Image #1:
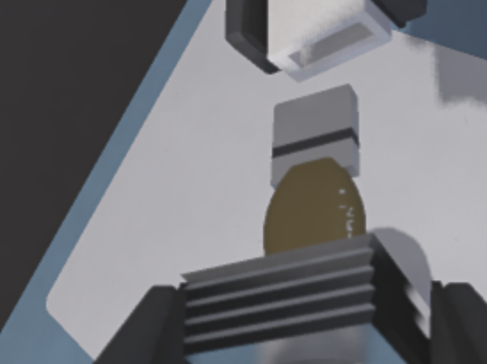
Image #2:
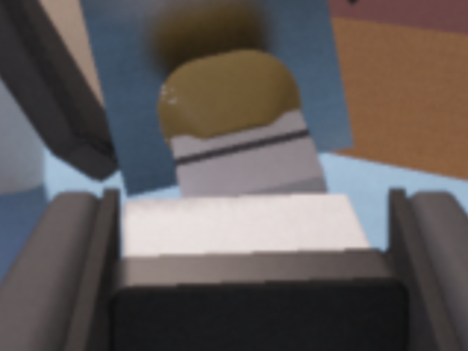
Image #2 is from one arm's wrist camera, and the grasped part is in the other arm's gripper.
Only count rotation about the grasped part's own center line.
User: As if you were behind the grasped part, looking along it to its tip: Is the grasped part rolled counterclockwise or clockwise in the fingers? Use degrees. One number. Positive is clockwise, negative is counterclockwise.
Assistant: -24.8
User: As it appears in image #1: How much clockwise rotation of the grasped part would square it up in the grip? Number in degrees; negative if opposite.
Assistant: 24.8
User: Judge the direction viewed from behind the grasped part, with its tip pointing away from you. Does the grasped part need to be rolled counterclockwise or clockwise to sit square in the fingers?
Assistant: clockwise
